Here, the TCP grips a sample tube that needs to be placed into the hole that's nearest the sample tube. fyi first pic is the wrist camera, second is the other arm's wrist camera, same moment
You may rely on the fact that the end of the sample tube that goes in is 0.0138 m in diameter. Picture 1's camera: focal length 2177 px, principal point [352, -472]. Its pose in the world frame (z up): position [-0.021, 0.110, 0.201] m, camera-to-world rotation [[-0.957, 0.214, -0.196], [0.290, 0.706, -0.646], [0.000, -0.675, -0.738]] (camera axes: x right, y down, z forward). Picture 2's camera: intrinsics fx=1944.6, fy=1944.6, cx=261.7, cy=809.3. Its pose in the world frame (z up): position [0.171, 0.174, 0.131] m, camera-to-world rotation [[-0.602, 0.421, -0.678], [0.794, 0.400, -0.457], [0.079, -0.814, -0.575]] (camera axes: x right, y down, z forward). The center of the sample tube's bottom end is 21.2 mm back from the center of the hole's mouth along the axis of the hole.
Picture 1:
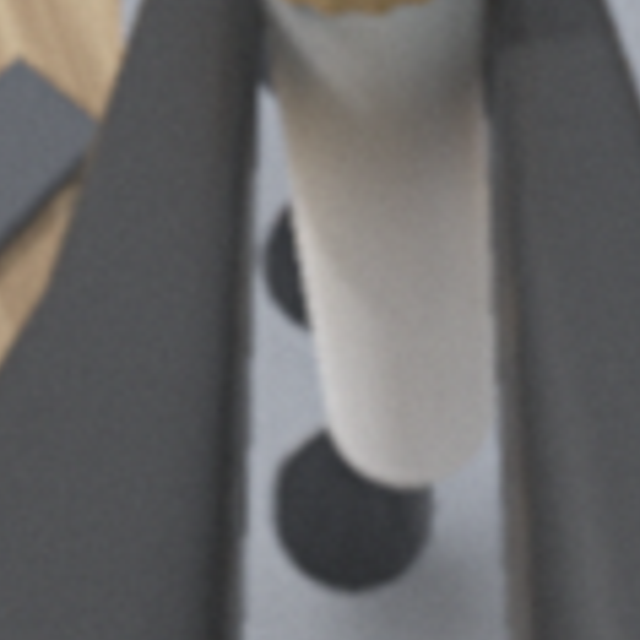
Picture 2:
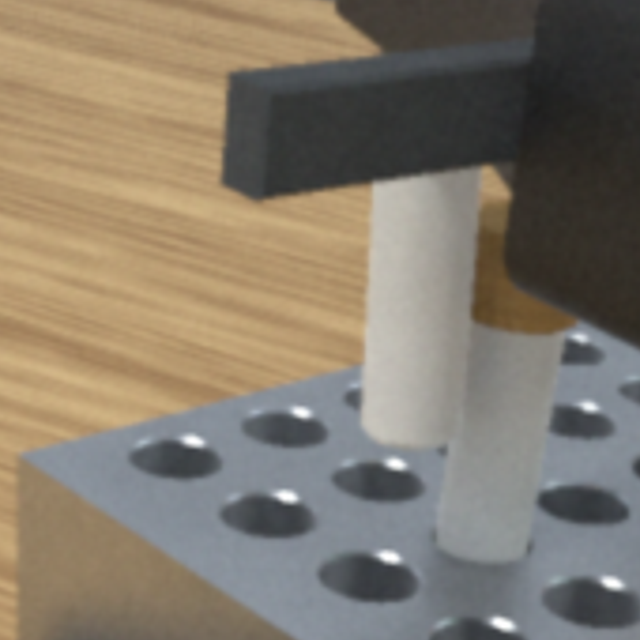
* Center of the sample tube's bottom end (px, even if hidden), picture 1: [411, 404]
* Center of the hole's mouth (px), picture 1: [354, 502]
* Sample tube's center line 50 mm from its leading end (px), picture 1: [381, 93]
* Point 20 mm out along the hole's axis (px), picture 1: [354, 418]
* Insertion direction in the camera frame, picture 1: [0.00, 0.67, 0.74]
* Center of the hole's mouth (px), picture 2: [370, 576]
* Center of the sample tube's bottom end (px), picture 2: [411, 430]
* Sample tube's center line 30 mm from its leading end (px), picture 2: [425, 214]
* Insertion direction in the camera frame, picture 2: [-0.08, 0.81, 0.57]
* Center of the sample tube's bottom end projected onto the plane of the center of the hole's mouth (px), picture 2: [392, 567]
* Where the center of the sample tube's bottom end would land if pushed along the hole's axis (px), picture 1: [406, 494]
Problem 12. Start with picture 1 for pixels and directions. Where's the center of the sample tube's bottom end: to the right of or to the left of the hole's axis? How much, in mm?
Right, 4.6 mm
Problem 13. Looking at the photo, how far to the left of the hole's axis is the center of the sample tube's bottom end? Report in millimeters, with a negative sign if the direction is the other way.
-4.6
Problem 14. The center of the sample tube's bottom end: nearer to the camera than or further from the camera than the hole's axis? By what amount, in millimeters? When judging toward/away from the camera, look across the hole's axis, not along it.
Further, 0.9 mm
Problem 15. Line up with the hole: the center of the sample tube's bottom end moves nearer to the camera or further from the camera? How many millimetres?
Nearer, 0.9 mm
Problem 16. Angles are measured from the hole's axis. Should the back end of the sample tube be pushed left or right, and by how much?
Right, 3°
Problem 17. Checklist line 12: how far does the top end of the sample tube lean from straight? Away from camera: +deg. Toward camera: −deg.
2°
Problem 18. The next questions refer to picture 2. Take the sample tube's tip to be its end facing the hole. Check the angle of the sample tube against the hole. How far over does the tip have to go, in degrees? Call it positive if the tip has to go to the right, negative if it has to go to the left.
-4°
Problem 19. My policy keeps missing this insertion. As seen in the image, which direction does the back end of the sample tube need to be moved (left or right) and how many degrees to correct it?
Right, 4 degrees
